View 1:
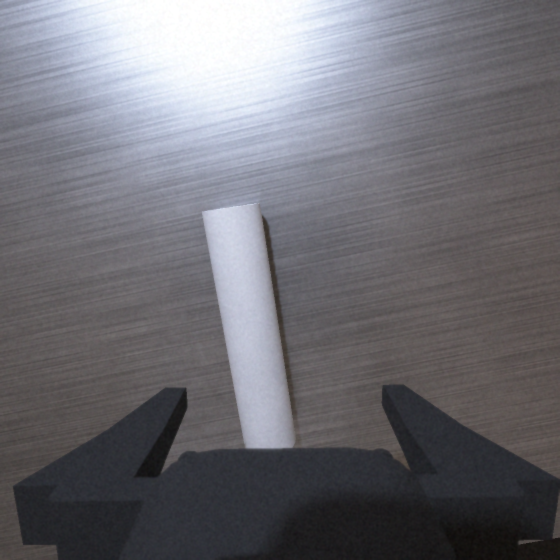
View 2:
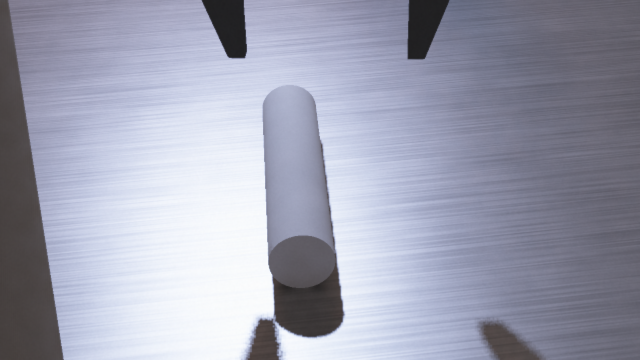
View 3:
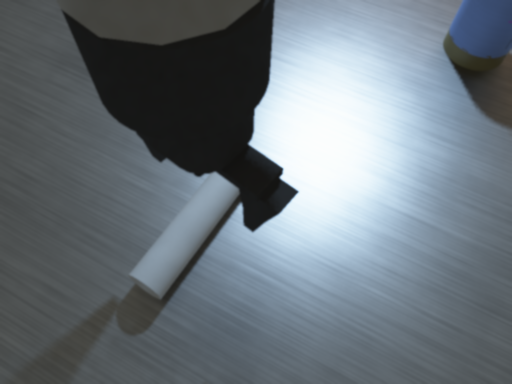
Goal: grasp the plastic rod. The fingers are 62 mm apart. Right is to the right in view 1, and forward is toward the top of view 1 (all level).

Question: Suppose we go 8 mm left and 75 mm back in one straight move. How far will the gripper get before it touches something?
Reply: All the way
